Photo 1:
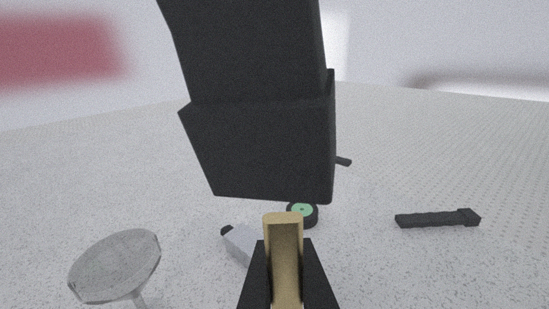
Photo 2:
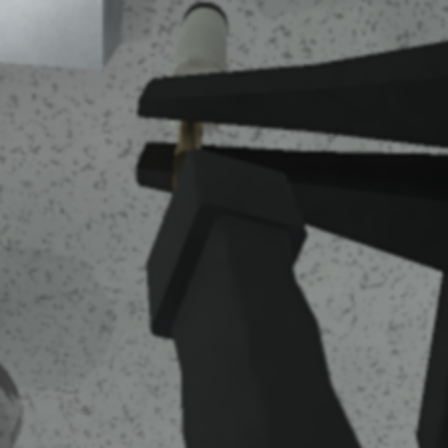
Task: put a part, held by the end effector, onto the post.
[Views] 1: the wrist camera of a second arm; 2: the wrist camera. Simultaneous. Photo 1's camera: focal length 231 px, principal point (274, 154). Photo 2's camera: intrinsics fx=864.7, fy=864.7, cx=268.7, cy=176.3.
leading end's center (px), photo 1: (277, 172)
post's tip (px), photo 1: (282, 217)
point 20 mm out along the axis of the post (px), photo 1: (277, 122)
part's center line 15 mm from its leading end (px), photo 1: (258, 78)
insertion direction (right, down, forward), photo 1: [0.06, 0.89, 0.46]
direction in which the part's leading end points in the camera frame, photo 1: [0.17, 0.81, 0.56]
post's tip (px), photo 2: (185, 178)
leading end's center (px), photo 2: (214, 220)
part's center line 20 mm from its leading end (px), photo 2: (235, 318)
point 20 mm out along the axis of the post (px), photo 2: (177, 239)
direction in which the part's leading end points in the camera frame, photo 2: [-0.16, -0.45, 0.88]
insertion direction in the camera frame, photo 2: [-0.04, -0.34, 0.94]
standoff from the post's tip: 13.2 mm
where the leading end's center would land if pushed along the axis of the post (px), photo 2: (216, 183)
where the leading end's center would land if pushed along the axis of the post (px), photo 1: (281, 233)
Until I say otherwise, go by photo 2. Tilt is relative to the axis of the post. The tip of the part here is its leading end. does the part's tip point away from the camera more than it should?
no
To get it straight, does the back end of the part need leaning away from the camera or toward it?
Toward the camera
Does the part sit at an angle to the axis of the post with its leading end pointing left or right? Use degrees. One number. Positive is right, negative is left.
-8
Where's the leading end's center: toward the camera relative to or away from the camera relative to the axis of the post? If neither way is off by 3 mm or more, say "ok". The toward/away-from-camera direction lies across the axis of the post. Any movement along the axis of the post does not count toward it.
ok
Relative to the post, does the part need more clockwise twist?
No.
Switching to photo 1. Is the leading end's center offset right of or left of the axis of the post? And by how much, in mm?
0.4 mm left
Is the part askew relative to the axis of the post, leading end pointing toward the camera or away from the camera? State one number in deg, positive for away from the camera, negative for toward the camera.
7
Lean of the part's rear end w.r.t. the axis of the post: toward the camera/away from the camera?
toward
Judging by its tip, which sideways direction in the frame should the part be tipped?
Left
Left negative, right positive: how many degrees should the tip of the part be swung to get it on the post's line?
-7°
